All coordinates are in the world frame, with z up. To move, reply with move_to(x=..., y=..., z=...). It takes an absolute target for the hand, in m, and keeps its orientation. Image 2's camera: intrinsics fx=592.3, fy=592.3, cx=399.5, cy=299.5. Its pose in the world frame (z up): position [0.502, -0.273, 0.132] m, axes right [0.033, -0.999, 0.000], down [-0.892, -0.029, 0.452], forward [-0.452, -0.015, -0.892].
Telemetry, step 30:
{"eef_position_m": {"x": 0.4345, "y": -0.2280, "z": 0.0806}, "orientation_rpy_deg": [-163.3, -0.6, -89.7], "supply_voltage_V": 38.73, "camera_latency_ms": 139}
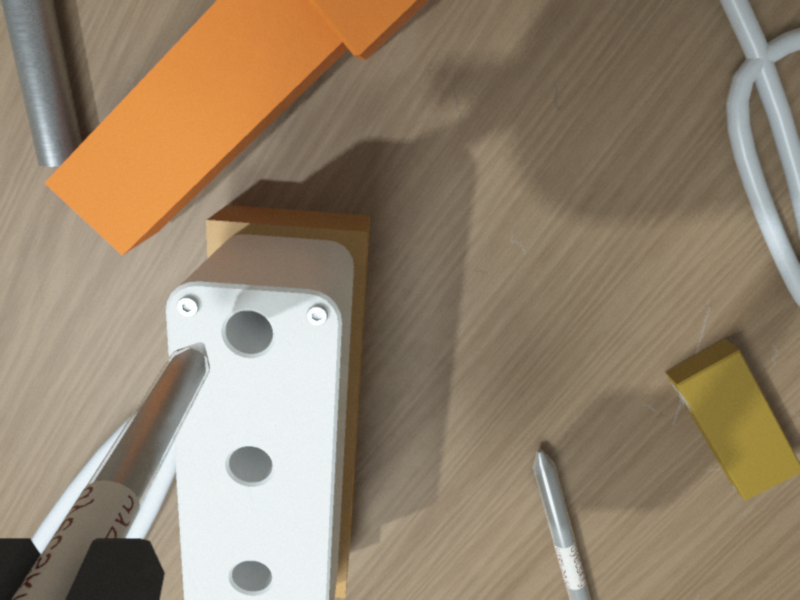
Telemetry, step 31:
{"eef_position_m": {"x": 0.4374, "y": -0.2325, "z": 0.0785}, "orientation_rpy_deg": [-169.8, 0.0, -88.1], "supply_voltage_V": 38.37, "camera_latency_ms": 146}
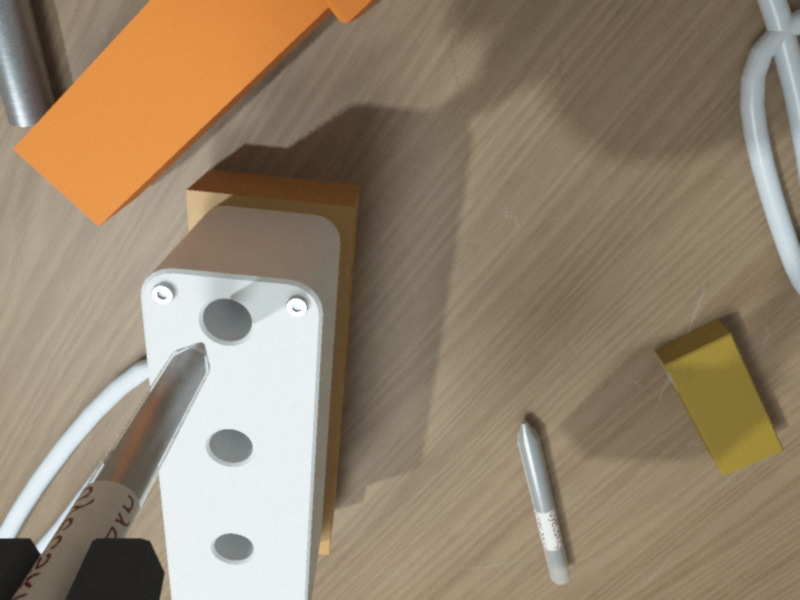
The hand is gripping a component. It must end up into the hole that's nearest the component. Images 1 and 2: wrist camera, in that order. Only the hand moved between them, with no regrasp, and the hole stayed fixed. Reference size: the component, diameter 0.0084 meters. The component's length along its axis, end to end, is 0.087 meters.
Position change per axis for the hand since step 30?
{"x": 0.0029, "y": -0.0045, "z": -0.0021}
